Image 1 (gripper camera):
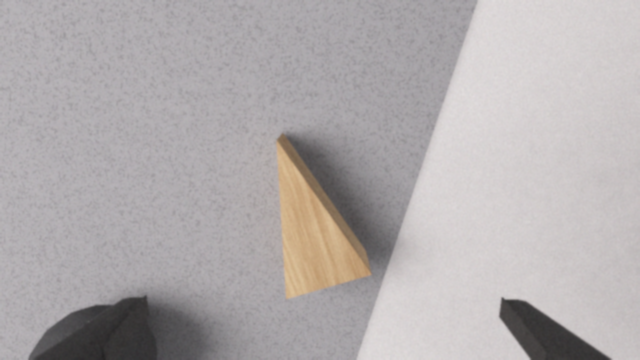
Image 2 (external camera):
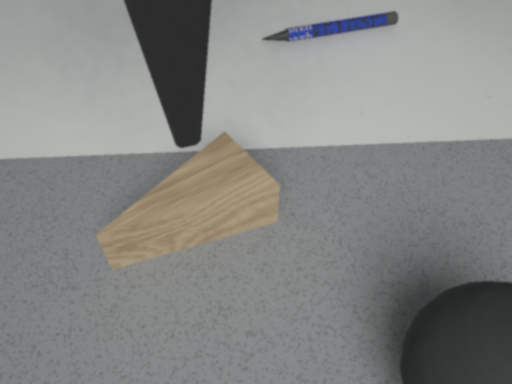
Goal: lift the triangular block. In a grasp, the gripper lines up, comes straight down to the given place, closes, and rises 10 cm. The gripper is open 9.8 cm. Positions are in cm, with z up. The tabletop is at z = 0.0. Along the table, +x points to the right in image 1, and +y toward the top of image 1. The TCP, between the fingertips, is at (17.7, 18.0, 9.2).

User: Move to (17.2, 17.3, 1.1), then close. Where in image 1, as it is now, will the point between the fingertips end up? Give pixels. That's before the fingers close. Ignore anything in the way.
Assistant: (313, 225)

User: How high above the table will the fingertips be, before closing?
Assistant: 1.1 cm

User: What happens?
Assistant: It's held firmly, and lifts cleanly.
